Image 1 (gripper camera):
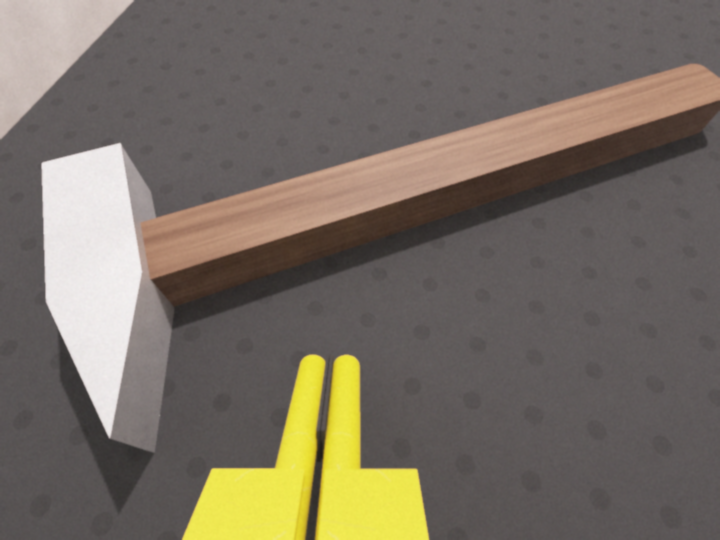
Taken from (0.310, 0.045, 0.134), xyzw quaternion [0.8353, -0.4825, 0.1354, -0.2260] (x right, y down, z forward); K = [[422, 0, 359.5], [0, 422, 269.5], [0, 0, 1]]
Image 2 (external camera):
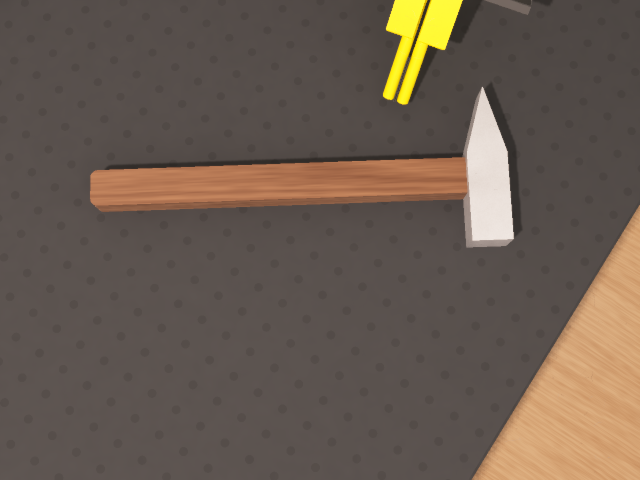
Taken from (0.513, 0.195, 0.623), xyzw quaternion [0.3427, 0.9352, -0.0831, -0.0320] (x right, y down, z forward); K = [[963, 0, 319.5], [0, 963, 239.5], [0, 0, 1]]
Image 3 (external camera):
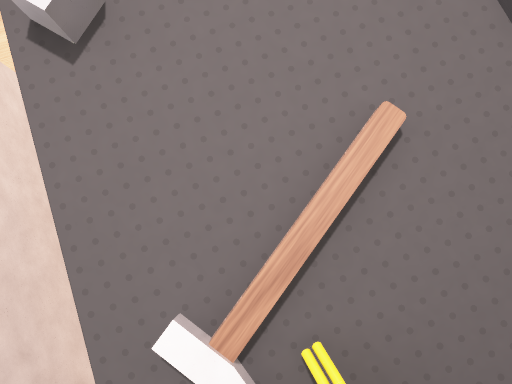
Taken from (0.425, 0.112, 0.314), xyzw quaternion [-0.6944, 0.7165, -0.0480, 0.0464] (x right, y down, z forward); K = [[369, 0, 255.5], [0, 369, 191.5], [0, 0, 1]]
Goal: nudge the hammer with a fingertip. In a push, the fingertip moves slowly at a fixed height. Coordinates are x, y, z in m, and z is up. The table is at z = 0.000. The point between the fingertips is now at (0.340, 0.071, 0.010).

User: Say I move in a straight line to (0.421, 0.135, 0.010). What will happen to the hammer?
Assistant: It slides, and turns counterclockwise by about 40° (seen from above).

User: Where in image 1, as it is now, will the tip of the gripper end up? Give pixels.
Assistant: (303, 131)

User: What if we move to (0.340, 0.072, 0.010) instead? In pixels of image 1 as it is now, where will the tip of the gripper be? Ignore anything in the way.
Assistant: (328, 366)

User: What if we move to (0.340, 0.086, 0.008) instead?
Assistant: (289, 345)

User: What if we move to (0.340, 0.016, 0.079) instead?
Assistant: (670, 412)
